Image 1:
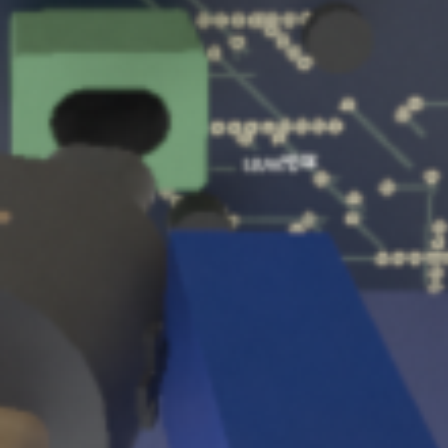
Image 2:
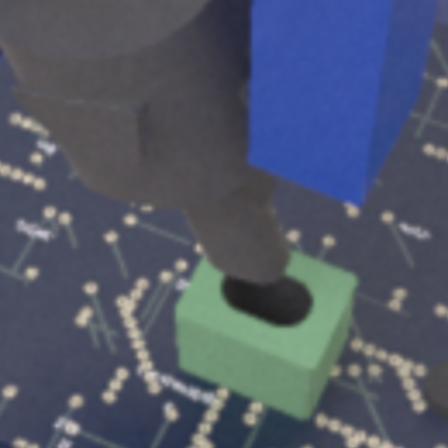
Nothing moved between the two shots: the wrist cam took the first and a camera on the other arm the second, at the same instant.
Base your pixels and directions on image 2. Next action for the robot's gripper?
Tilt the held piece's tail end 17° right and 7° closer to the camera, pivoting on its tip. Shift the held piece 2.0 mm right and 0.9 mm farther from the camera. Then guide it straight in.
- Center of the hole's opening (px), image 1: (110, 123)
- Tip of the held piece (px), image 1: (102, 174)
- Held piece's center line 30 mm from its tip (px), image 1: (9, 313)
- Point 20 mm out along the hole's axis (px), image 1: (127, 198)
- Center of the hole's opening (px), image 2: (266, 294)
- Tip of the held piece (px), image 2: (252, 261)
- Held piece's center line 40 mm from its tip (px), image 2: (141, 26)
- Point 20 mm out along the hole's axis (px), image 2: (271, 211)
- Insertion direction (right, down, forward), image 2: [-0.02, 0.48, 0.88]
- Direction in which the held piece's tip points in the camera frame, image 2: [0.27, 0.56, 0.78]
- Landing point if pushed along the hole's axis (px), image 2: (251, 300)
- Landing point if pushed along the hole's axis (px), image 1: (95, 138)
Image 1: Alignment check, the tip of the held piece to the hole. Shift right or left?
Right
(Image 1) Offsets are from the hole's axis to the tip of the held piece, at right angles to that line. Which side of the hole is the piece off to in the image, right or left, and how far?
Left, 1.7 mm
